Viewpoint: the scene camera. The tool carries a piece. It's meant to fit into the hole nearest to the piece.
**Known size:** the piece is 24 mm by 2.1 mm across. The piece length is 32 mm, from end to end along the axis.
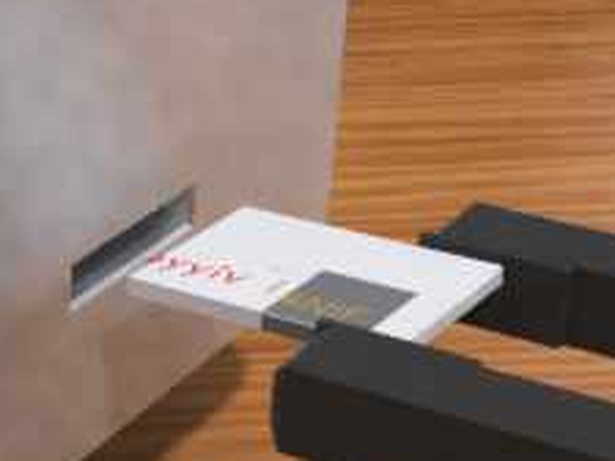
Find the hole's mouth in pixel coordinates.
[135, 245]
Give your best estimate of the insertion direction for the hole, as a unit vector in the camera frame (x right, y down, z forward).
[-0.84, -0.26, 0.48]
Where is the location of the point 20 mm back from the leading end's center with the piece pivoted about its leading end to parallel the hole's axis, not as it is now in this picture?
[352, 292]
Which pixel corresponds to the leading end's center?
[186, 248]
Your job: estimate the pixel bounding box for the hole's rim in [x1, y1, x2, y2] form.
[73, 190, 193, 305]
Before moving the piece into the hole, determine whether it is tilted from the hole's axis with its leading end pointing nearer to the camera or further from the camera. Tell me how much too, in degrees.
4° further
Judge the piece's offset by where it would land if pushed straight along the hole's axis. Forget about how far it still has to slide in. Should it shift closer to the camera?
Yes
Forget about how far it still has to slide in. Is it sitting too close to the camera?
No
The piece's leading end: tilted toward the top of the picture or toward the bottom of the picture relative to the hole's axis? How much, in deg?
1° down
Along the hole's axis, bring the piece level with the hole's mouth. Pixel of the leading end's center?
[143, 237]
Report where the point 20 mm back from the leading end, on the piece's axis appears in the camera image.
[348, 288]
